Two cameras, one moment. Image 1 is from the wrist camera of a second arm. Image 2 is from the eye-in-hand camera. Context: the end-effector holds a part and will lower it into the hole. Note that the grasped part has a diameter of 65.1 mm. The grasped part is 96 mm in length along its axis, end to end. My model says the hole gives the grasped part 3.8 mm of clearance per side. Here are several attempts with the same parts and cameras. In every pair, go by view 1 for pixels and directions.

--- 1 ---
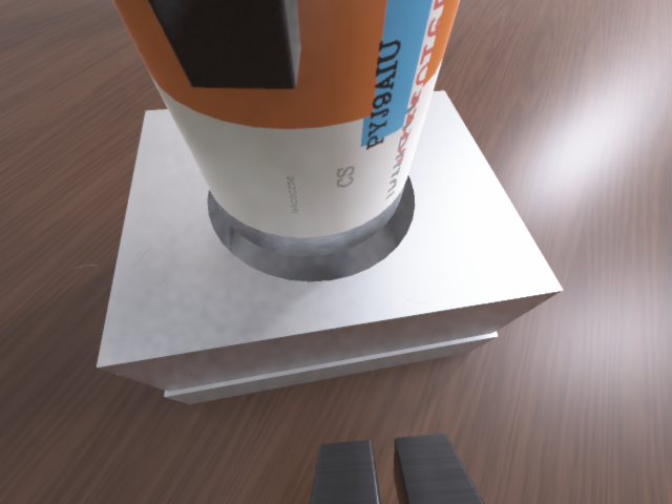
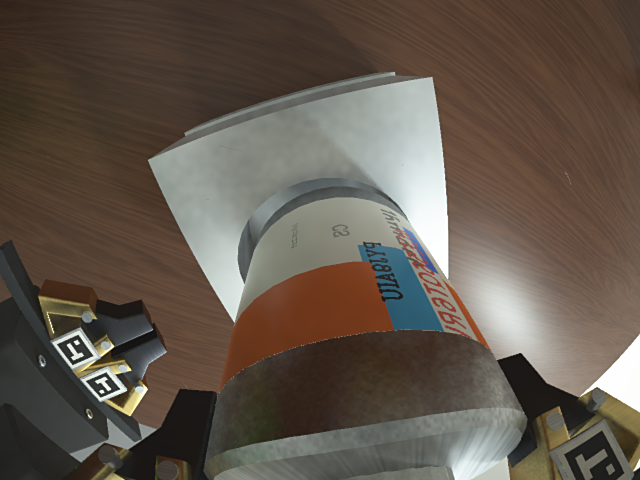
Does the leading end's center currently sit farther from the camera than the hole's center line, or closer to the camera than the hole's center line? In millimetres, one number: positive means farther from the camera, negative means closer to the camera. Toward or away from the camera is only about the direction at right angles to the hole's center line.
3.5

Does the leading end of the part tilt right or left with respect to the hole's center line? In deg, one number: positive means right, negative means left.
2
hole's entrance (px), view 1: (313, 189)
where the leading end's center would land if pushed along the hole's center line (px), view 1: (310, 181)
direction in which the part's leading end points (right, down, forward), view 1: [-0.01, 0.49, 0.87]

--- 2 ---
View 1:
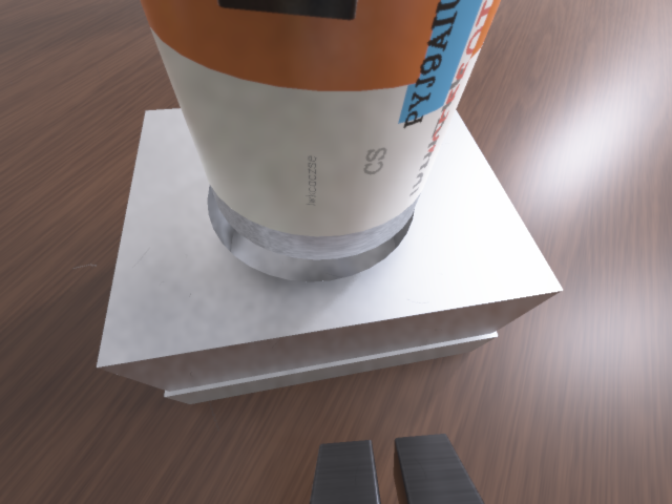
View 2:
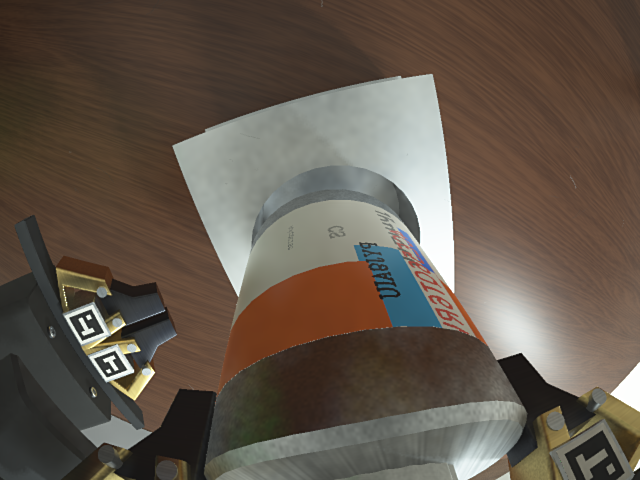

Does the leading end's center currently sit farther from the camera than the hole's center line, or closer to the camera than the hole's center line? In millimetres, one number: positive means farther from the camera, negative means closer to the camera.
-3.1

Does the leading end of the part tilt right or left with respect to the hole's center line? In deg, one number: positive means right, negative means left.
-1
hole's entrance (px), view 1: (313, 189)
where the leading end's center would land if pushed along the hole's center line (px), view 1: (318, 195)
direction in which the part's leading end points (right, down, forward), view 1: [-0.06, 0.54, 0.84]

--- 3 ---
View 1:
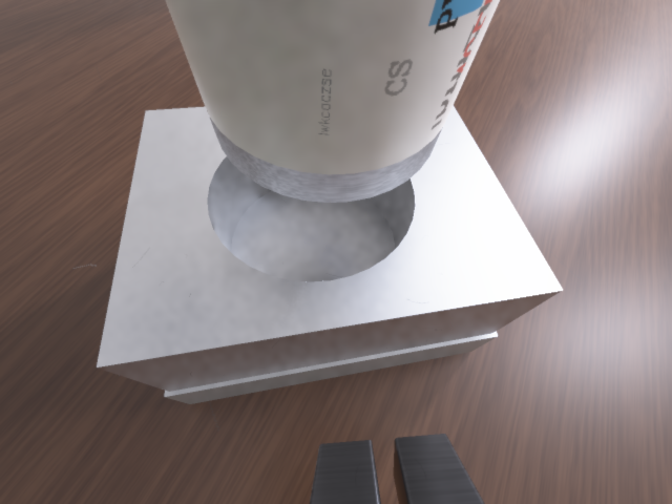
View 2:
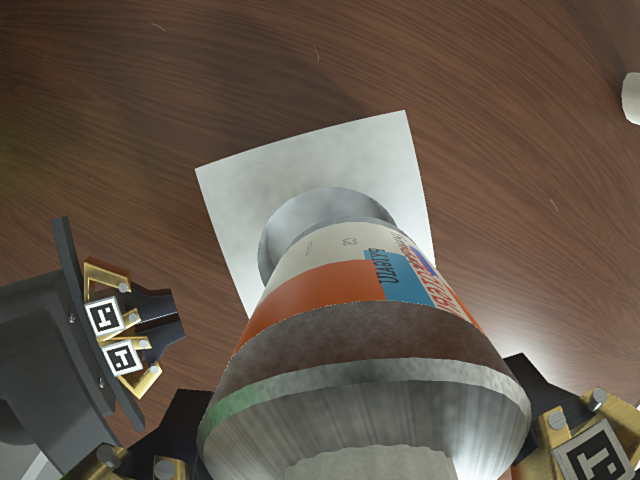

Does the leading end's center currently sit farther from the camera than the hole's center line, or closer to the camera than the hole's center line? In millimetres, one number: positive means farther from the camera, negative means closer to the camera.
6.5

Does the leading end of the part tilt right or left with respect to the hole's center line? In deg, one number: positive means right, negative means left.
0
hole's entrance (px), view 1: (313, 189)
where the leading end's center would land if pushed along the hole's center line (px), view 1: (326, 175)
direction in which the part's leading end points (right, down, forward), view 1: [-0.05, 0.44, 0.90]

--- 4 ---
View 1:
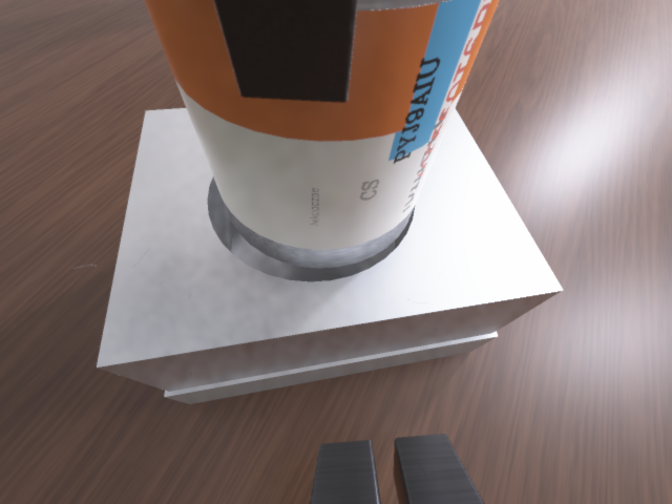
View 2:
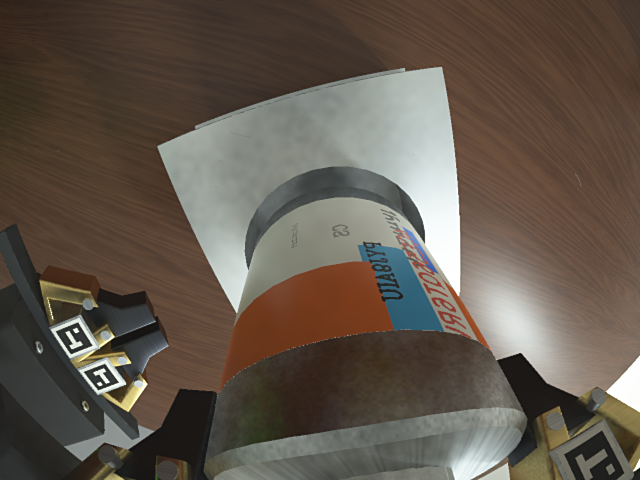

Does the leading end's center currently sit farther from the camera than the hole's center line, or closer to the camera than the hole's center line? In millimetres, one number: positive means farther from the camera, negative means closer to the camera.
-0.4

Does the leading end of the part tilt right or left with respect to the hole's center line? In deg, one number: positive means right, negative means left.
0
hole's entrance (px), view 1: (313, 189)
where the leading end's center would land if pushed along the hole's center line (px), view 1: (320, 190)
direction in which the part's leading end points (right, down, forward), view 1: [-0.05, 0.51, 0.86]

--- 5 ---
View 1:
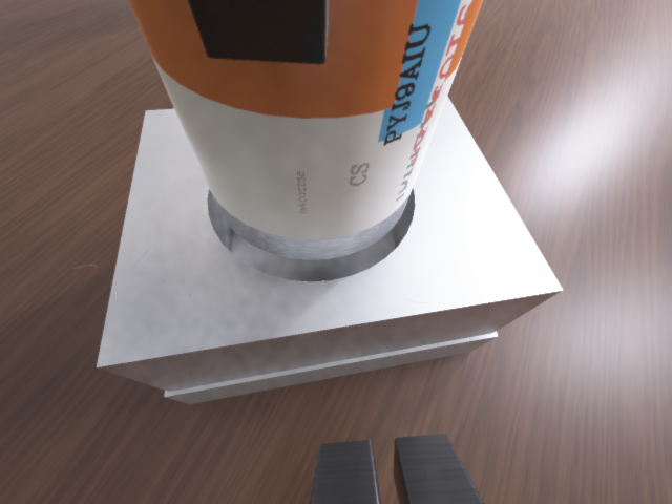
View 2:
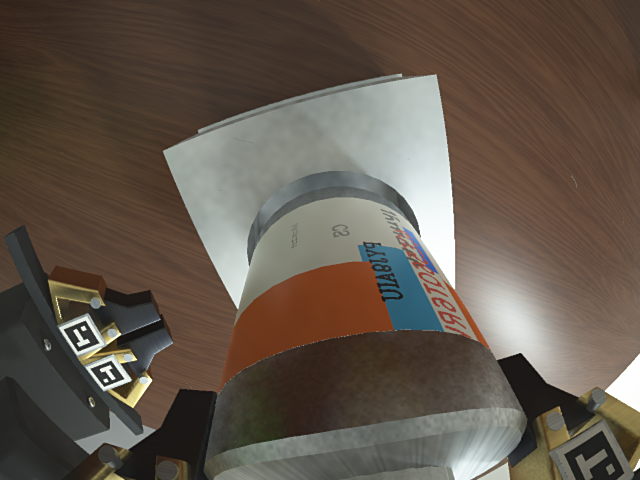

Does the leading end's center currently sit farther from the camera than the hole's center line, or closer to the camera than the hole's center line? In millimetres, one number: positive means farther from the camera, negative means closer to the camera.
0.0

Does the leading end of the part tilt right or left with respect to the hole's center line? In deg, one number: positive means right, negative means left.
0
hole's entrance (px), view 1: (313, 189)
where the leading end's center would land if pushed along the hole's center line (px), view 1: (313, 189)
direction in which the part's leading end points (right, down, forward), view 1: [-0.05, 0.51, 0.86]
